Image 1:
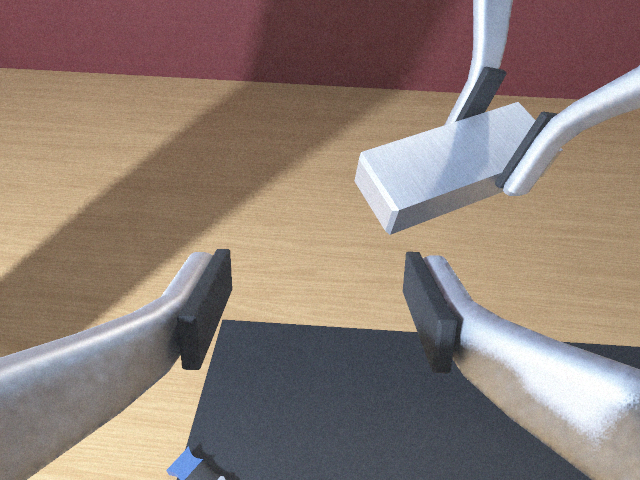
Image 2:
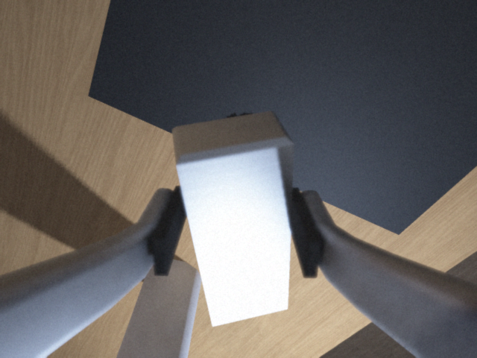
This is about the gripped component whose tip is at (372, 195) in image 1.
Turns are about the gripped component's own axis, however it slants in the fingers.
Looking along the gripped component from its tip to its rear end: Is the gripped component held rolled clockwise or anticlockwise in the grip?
Clockwise
